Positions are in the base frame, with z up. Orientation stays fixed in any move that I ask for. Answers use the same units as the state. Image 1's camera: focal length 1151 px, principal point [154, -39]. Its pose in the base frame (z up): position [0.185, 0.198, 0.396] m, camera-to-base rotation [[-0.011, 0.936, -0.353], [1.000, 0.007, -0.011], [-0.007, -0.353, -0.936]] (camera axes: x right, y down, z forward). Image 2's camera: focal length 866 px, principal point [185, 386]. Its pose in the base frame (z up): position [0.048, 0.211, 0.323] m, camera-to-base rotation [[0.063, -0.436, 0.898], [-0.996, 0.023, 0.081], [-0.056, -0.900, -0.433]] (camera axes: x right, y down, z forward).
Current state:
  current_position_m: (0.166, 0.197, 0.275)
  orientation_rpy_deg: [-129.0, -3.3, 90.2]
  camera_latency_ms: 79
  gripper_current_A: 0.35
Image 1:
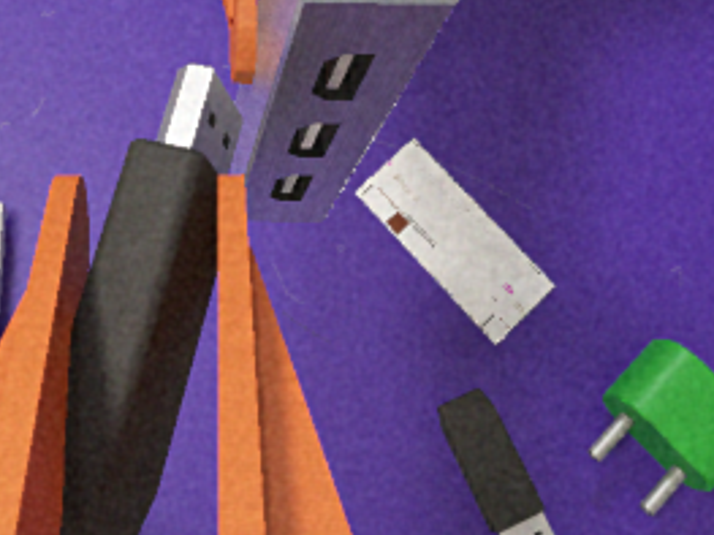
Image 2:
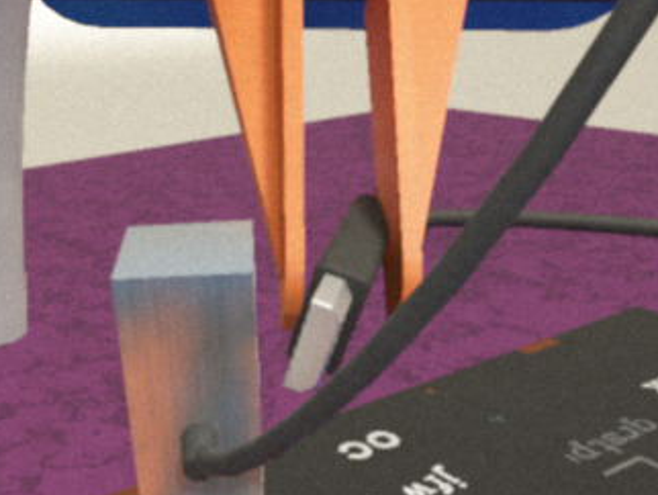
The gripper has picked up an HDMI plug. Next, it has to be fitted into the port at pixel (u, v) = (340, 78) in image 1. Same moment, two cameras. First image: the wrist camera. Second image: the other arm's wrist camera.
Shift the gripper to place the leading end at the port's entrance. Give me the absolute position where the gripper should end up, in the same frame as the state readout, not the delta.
(0.164, 0.211, 0.273)
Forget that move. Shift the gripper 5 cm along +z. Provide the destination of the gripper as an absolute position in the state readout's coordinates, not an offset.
(0.166, 0.197, 0.325)
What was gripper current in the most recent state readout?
0.35 A
